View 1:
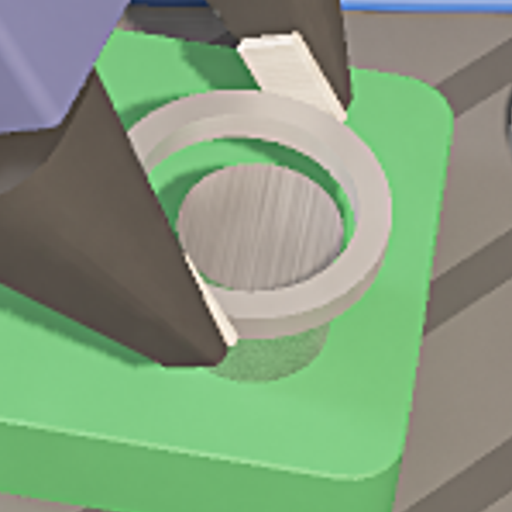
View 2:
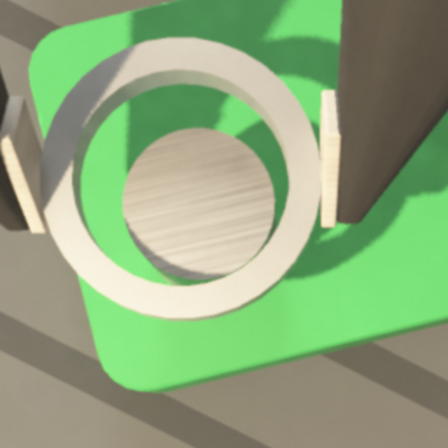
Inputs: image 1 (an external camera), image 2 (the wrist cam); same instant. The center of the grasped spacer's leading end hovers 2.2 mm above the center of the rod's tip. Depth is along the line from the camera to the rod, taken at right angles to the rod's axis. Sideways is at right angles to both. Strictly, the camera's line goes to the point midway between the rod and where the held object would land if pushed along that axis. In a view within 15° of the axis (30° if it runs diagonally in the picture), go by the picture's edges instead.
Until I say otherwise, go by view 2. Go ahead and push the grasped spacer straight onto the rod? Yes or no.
Yes. It's lined up and straight, so push it straight on.
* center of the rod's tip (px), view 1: [260, 227]
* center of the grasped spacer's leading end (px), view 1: [243, 223]
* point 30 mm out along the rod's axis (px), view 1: [275, 101]
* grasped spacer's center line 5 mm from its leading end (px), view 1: [245, 203]
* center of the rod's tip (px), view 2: [198, 203]
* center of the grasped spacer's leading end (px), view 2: [185, 187]
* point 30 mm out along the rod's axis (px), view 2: [173, 143]
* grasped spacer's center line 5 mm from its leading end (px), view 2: [181, 178]
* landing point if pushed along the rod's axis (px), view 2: [186, 191]
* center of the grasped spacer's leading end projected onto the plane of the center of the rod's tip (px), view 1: [242, 232]
